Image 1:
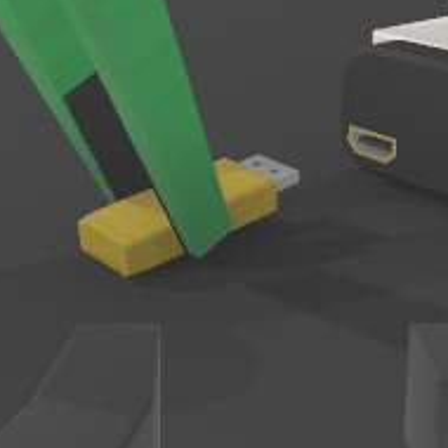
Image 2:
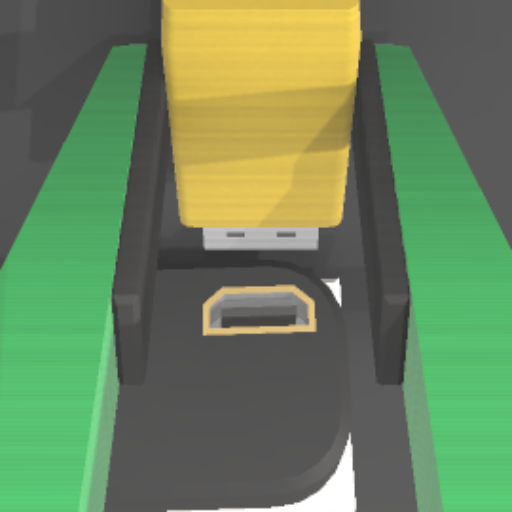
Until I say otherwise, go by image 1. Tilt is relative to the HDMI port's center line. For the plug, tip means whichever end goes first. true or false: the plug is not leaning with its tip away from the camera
true
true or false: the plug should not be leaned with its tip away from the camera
false
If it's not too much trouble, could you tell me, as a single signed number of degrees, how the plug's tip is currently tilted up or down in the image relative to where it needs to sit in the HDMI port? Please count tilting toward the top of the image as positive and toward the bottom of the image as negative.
+7°
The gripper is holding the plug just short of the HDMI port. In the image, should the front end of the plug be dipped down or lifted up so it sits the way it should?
down
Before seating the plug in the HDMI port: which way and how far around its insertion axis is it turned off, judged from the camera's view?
clockwise 2°
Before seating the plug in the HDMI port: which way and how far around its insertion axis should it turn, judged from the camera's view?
counterclockwise 2°
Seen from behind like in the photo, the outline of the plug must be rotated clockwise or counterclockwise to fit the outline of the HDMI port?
counterclockwise
